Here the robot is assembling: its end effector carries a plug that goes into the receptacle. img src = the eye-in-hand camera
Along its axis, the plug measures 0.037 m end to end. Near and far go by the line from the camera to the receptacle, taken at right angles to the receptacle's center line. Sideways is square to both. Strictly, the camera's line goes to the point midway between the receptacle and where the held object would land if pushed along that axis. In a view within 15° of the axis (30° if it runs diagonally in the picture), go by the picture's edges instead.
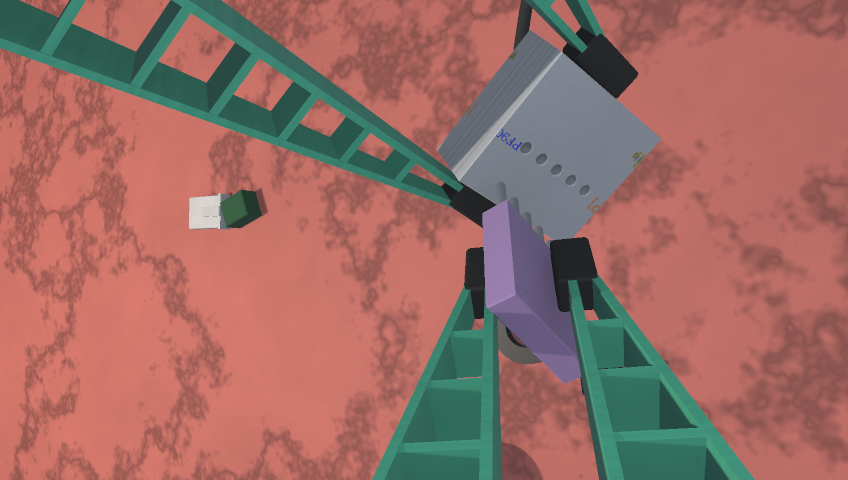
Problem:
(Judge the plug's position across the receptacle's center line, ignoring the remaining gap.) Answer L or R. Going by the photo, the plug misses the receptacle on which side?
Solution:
L
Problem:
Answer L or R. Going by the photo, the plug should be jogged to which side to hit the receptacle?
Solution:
R
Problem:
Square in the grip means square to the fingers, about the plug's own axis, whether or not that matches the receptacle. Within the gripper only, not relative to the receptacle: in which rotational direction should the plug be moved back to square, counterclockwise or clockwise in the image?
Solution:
Clockwise
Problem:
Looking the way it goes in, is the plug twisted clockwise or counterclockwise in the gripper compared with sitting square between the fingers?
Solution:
It's twisted counterclockwise in the gripper.
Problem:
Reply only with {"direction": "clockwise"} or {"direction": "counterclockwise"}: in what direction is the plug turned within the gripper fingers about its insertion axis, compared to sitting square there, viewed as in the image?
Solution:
{"direction": "counterclockwise"}
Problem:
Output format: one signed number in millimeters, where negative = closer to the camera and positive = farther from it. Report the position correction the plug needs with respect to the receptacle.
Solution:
-2.0
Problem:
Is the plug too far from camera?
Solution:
Yes
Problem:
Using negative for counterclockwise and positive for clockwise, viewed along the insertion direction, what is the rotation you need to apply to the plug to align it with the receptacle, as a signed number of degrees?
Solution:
-11.9°
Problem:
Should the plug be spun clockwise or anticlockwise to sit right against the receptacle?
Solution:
anticlockwise
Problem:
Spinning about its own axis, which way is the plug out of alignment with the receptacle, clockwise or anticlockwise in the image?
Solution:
It's out clockwise.
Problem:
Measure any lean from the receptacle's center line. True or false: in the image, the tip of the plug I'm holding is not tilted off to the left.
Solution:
True
